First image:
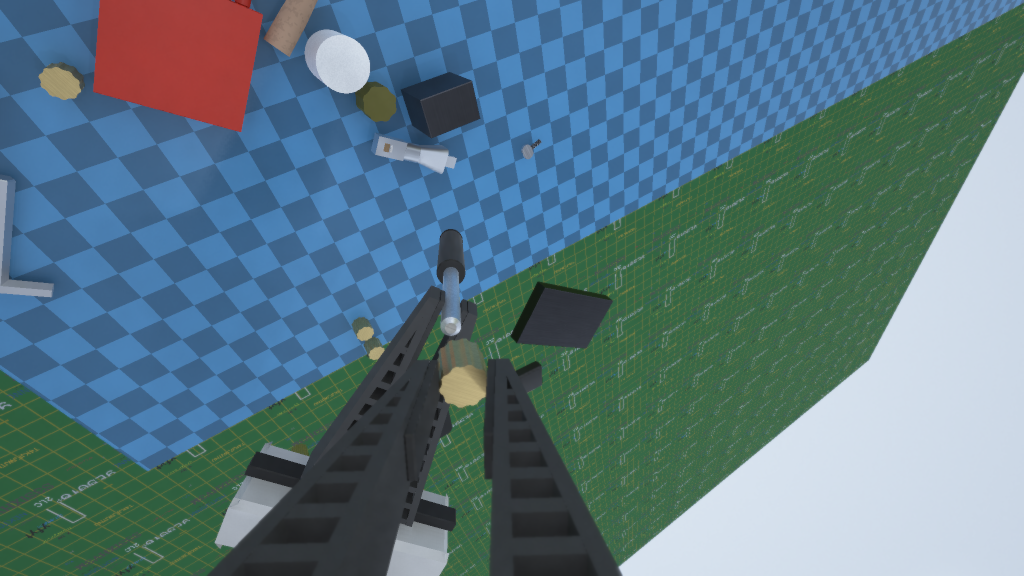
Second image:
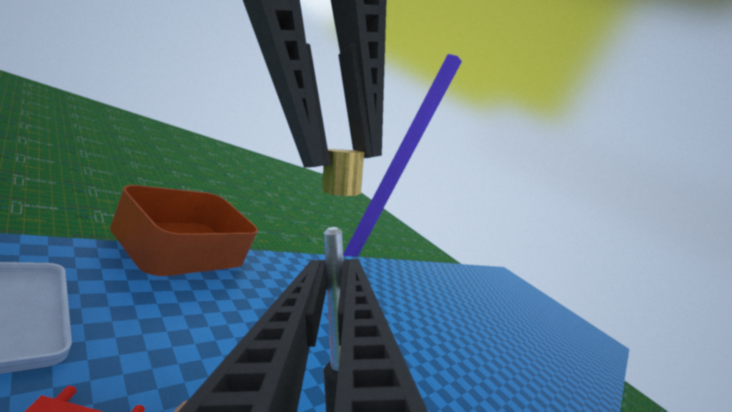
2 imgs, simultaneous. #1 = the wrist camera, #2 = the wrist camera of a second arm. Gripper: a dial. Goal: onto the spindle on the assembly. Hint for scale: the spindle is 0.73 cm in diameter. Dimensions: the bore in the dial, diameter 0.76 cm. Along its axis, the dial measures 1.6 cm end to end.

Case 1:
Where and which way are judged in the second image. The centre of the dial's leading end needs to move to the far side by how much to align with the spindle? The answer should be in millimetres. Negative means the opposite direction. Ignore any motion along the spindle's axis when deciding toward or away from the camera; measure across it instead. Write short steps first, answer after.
The second image: leading end at (341, 191), spindle at (332, 228)
The first image: leading end at (459, 358), spindle at (450, 328)
Let g be the gap along the axis, d the offset away from the second image's camera, and s the offset to the right in the second image
s ≈ 4.1 mm
In the second image it looks 13.9 mm out along the axis: 0.96 g + 0.27 d = 13.9
In the first image it looks 9.8 mm out along the axis: 0.41 g - 0.86 d + 0.31 s = 9.8
Solving: g = 15.2 mm, d = -2.7 mm
Final answer: 2.7
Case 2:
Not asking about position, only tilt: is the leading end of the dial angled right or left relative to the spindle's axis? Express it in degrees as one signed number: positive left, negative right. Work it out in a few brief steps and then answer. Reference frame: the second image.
Leading end at (341, 191)
10 mm back along its center line: (343, 165)
If it were straight, that would be at (340, 165)
The difference has a component of 2.6 px right
At about 2.65 px/mm, that's 2.6 / 2.65 = 1.0 mm
Its tail end leans asin(1.0 / 10) = 6° that way, so its leading end points left
Final answer: 6
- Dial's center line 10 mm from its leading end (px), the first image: (463, 375)
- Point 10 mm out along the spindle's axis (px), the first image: (450, 340)
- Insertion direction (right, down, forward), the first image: [-0.12, -0.34, 0.93]
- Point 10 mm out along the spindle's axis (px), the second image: (331, 204)
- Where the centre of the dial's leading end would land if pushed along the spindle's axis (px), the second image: (343, 229)
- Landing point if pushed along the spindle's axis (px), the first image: (459, 338)
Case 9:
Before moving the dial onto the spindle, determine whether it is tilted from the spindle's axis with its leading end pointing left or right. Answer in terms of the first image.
Left
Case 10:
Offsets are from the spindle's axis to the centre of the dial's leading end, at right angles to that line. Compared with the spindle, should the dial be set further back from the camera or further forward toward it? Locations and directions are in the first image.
Further forward
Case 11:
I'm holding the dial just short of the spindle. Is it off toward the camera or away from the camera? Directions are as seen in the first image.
It's off away from the camera.
